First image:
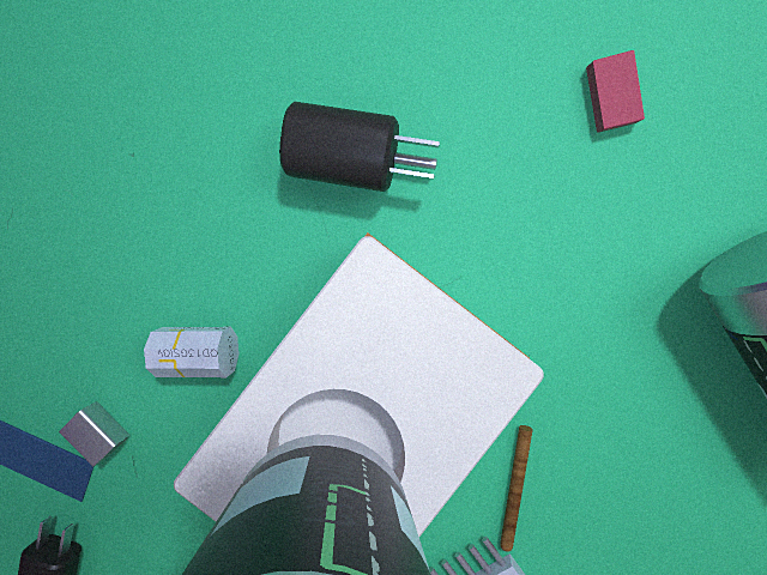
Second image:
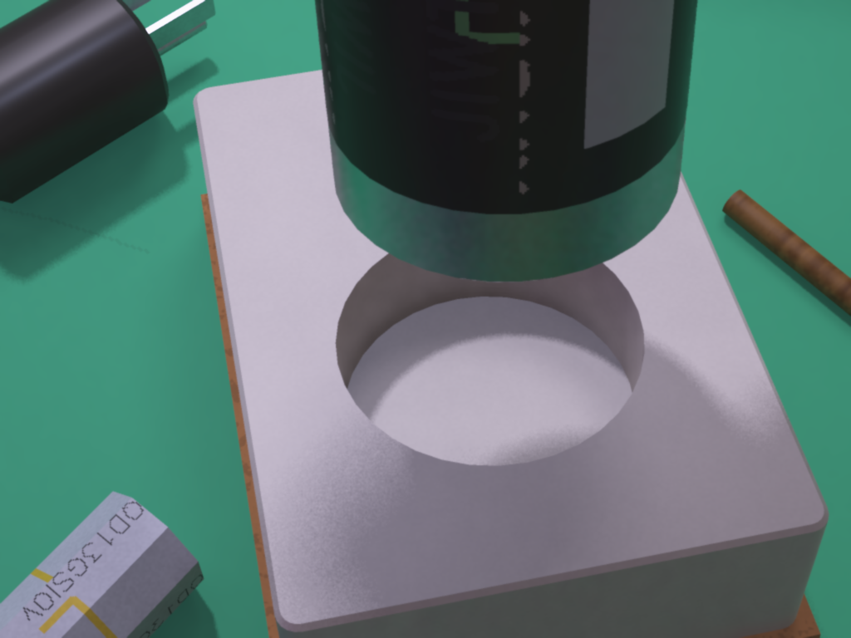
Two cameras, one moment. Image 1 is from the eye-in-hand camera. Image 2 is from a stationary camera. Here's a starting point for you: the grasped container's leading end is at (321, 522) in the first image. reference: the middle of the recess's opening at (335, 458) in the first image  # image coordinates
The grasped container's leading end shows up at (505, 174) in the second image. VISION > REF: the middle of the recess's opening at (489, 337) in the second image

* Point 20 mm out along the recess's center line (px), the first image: (330, 479)
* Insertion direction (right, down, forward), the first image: [0.00, -0.02, 1.00]
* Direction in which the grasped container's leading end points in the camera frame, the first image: [-0.07, 0.07, 0.99]
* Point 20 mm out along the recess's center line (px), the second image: (490, 262)
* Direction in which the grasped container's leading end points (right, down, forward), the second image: [0.04, 0.71, 0.70]
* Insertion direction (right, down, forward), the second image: [0.03, 0.63, 0.77]
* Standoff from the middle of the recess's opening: 42.9 mm
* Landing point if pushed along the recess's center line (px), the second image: (502, 345)
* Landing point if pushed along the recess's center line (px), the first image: (335, 465)
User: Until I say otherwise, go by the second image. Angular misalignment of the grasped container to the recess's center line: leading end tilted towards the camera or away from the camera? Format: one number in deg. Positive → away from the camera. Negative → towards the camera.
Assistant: -6
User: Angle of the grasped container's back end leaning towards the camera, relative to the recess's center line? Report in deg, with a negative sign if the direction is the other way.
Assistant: -6
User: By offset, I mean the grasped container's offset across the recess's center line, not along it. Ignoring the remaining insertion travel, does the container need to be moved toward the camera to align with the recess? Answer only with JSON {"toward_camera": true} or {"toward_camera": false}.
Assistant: {"toward_camera": false}
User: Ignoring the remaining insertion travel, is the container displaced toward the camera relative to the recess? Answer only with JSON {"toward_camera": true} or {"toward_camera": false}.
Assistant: {"toward_camera": true}
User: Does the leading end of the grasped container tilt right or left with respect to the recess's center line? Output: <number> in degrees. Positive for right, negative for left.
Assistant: 1
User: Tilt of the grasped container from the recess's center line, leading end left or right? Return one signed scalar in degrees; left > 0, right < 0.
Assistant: -1
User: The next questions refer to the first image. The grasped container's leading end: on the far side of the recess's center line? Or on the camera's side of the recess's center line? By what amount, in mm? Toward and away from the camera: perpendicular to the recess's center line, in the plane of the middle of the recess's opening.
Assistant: 2.9 mm to the far side
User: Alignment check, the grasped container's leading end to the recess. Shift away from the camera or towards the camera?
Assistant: Towards
